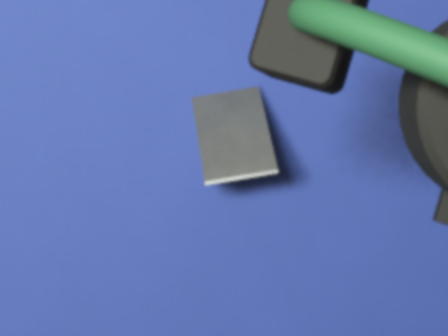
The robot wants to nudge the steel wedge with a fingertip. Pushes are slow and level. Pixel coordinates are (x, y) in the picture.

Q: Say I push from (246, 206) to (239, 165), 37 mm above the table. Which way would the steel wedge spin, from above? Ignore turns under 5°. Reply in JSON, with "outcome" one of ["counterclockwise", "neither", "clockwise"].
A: {"outcome": "neither"}
